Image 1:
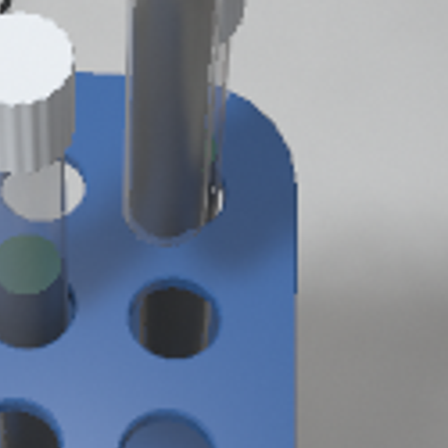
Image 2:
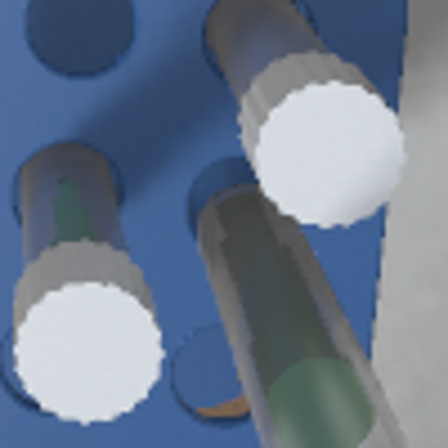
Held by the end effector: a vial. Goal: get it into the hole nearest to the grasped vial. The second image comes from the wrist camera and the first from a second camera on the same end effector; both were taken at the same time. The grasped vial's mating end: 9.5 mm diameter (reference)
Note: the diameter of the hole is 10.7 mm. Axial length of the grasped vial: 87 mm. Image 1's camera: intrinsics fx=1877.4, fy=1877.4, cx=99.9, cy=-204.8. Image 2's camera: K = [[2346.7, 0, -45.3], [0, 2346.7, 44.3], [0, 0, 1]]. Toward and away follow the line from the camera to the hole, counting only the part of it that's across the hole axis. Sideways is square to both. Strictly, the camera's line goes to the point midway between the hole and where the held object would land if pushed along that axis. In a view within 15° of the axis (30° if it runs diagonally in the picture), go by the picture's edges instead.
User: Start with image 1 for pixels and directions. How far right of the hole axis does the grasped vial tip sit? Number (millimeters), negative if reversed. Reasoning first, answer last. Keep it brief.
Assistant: Tip at (164,214), hole at (175,316)
Gap along the axis ≈ 17.7 mm
Pushed straight in, it lands at (161,295)
Its miss has a component of 14.7 px left
Scale that way ≈ 8.34 px/mm
Offset = 14.7 / 8.34 = 1.8 mm
Final answer: -1.8

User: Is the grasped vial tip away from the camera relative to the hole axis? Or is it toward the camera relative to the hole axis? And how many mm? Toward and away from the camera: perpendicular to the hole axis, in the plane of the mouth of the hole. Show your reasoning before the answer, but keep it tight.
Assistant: Image 1: tip at (164,214), hole at (175,316)
Image 2: tip at (246,229), hole at (242,208)
Let g be the gap along the axis, d the offset away from image 1's camera, and s the offset to the right in image 1
s ≈ -1.8 mm
In image 1 it looks 11.1 mm out along the axis: 0.5 g + 0.87 d + 0.01 s = 11.1
In image 2 it looks 1.9 mm out along the axis: 0.28 g - 0.86 d + 0.43 s = 1.9
Solving: g = 17.6 mm, d = 2.6 mm
Final answer: 2.6 mm away

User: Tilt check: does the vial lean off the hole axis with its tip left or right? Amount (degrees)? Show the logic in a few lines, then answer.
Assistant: Tip at (164,214)
30 mm back along its center line: (171,52)
If it were straight, that would be at (171,52)
The difference has a component of 0.0 px left
At about 9.75 px/mm, that's 0.0 / 9.75 = 0.0 mm
Its back end leans asin(0.0 / 30) = 0° that way
Final answer: 0°
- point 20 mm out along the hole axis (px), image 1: (179,223)
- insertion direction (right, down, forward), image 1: [0.00, 0.71, 0.70]
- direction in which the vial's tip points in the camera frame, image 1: [0.00, 0.71, 0.70]
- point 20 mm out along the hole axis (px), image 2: (265,265)
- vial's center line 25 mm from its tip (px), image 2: (279,312)
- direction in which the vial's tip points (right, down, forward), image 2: [0.01, -0.19, 0.98]
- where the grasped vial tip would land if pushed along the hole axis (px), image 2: (227,182)
